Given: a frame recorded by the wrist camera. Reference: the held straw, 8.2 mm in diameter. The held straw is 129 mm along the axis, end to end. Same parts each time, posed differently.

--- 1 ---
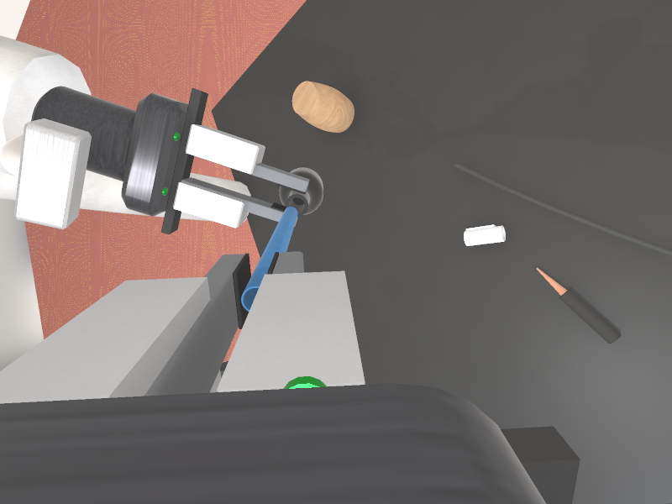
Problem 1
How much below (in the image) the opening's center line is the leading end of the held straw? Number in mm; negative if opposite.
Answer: 2.8
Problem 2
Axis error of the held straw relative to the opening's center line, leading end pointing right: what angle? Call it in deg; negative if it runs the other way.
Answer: 0.0
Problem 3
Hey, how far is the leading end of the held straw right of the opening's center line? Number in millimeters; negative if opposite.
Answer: -3.0

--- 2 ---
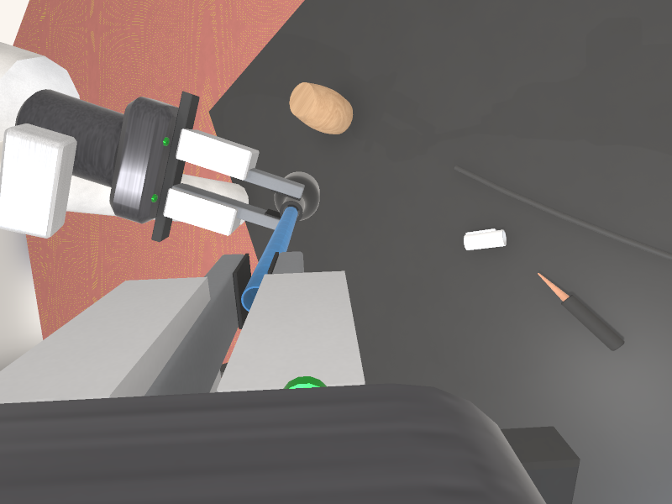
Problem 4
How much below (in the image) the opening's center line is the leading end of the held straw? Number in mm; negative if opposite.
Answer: 0.0
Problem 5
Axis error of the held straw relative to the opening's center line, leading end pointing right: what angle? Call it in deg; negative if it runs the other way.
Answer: 0.0
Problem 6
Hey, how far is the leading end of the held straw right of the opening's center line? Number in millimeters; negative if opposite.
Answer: 0.0

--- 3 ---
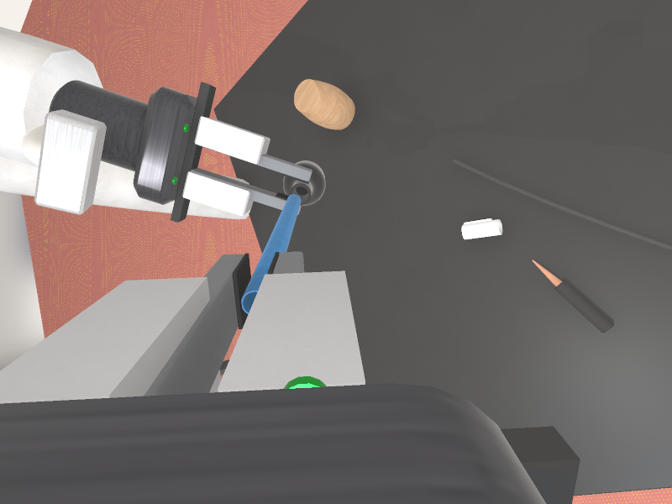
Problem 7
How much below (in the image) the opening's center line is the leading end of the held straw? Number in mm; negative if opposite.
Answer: 0.5
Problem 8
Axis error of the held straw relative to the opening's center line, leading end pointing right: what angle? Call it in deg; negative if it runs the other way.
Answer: 1.0
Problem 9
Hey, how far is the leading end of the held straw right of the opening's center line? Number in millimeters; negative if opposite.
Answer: -2.5

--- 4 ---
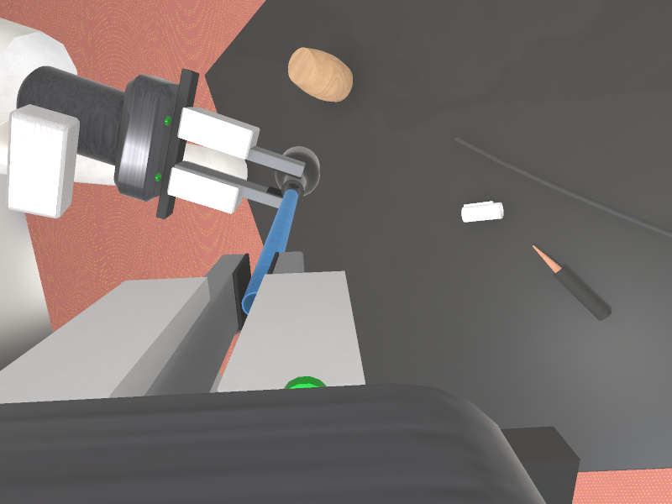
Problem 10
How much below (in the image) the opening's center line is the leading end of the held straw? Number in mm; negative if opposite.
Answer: 0.0
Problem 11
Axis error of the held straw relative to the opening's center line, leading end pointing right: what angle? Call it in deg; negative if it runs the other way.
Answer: 0.4
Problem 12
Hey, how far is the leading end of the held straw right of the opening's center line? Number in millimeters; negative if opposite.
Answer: 0.0

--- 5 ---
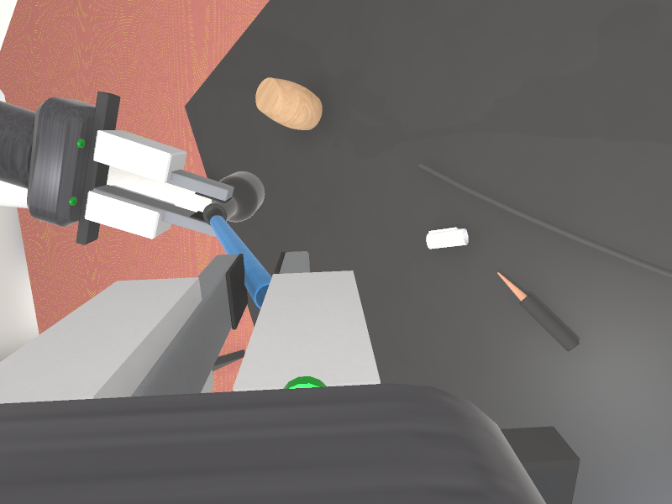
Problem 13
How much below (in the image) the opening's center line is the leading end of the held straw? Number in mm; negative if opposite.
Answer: 2.5
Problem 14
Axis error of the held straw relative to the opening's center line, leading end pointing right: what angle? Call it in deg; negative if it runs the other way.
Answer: -20.6
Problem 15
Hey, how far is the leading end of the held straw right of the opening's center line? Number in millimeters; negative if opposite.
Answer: 3.1

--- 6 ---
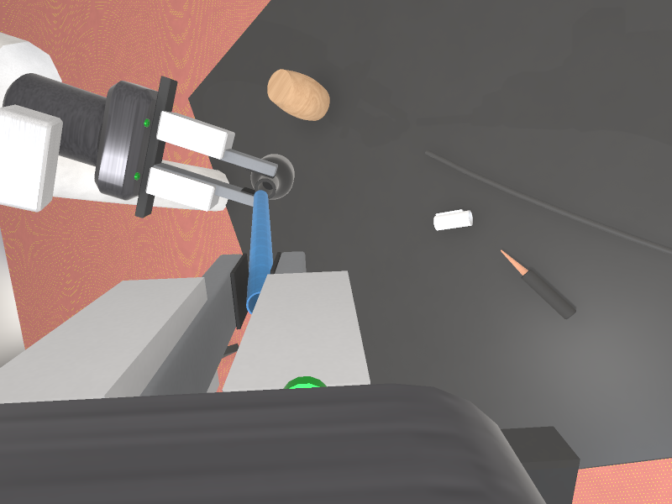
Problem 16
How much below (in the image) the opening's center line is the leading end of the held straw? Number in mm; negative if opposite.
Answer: 0.1
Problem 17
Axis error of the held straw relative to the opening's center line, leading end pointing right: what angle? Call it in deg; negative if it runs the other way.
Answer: -5.8
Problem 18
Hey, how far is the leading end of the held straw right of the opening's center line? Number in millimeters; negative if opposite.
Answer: 0.4

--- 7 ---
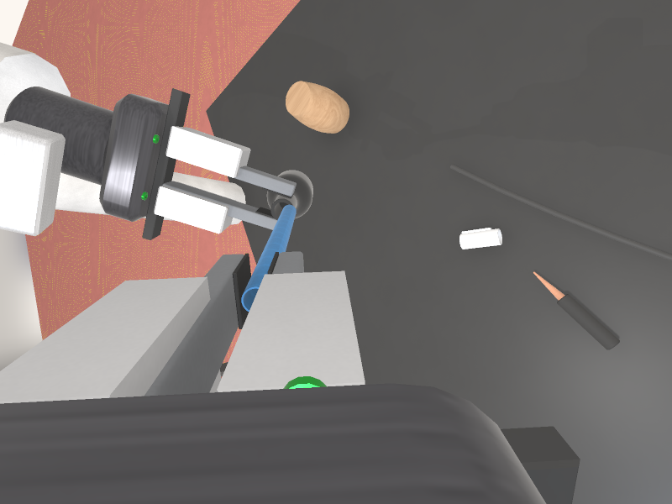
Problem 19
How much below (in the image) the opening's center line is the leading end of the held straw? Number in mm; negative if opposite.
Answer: 0.2
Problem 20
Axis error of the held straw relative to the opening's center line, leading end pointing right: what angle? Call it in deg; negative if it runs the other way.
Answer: -0.4
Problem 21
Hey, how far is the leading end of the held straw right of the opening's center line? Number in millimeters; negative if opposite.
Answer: 4.5

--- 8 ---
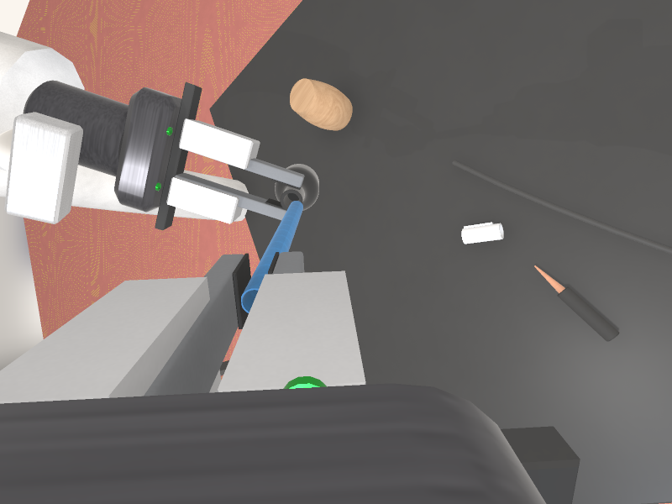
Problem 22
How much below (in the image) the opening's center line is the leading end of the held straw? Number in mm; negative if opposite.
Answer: 2.2
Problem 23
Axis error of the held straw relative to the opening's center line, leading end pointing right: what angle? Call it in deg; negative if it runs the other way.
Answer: 1.6
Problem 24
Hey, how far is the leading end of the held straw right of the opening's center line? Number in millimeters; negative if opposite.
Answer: 3.7
